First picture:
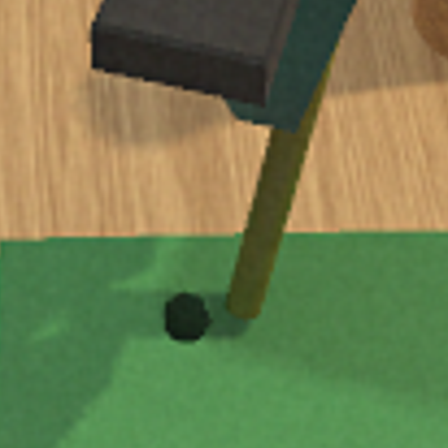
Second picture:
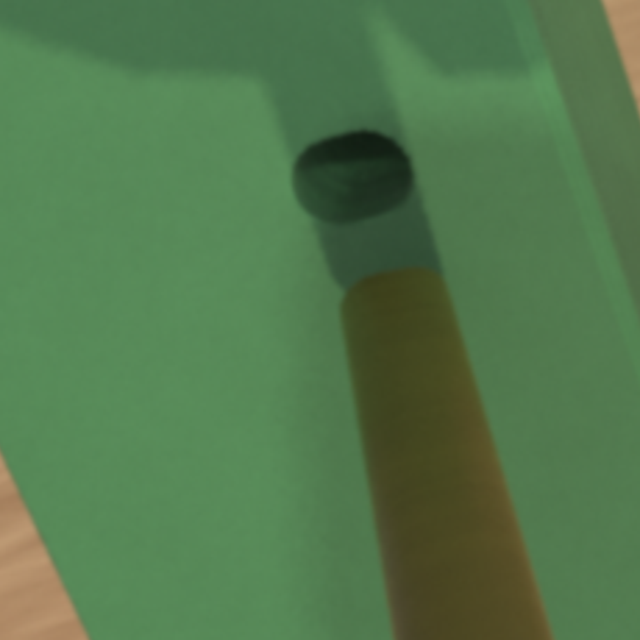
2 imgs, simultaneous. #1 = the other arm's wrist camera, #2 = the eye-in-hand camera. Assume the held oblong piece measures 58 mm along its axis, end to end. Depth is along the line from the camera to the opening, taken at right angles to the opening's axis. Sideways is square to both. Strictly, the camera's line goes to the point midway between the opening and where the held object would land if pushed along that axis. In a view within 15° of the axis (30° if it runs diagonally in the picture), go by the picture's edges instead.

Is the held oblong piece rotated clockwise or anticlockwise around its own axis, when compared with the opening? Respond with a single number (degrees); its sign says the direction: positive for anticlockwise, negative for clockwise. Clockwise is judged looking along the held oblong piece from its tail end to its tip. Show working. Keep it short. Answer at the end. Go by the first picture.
Across its tip, its midline runs from (226, 297) to (262, 307)
Matched to the opening, that would run from (226, 300) to (262, 304)
So it's rolled about 17° clockwise
Answer: -17
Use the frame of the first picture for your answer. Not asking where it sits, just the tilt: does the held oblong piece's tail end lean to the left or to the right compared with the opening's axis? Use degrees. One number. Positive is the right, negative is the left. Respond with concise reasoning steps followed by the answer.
Tip at (244, 302)
30 mm back along its center line: (288, 143)
If it were straight, that would be at (252, 187)
The difference has a component of 36.3 px to the right
At about 7.54 px/mm, that's 36.3 / 7.54 = 4.8 mm
Its tail end leans asin(4.8 / 30) = 9° that way, so its tip points to the left
Answer: 9
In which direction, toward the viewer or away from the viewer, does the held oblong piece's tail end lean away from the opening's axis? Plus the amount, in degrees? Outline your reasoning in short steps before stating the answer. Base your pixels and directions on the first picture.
Tip at (244, 302)
30 mm back along its center line: (288, 143)
If it were straight, that would be at (252, 187)
The difference has a component of 53.1 px away from the viewer
At about 6.05 px/mm, that's 53.1 / 6.05 = 8.8 mm
Its tail end leans asin(8.8 / 30) = 17° that way, so its tip points toward the viewer
Answer: Away, 17 deg
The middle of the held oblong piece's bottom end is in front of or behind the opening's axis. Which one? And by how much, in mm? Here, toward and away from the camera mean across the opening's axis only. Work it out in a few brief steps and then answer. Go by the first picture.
The first picture: tip at (244, 302), opening at (186, 317)
The second picture: tip at (395, 304), opening at (350, 179)
Let g be the gap along the axis, d the offset away from the first picture's camera, and s the offset to the right in the first picture
s ≈ 8.5 mm
In the first picture it looks 2.2 mm out along the axis: 0.5 g + 0.87 d - 0.03 s = 2.2
In the second picture it looks 6.2 mm out along the axis: 0.48 g - 0.57 d + 0.66 s = 6.2
Solving: g = 2.7 mm, d = 1.3 mm
Answer: Behind, 1.3 mm
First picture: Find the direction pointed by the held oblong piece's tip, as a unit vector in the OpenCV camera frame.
[-0.21, 0.73, 0.65]
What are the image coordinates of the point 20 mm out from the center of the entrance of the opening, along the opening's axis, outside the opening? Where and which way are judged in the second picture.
(266, 342)
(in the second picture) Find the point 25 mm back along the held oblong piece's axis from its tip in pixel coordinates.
(461, 588)
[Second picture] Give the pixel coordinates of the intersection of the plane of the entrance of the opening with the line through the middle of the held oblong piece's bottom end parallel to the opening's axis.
(402, 283)
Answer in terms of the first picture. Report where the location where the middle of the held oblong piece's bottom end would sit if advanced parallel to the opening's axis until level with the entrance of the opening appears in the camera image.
(243, 311)
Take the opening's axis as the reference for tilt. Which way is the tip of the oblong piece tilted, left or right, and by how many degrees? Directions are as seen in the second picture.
Left, 19 degrees
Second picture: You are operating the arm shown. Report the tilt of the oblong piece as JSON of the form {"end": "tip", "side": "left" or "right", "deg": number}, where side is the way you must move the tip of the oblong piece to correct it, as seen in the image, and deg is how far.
{"end": "tip", "side": "right", "deg": 19}
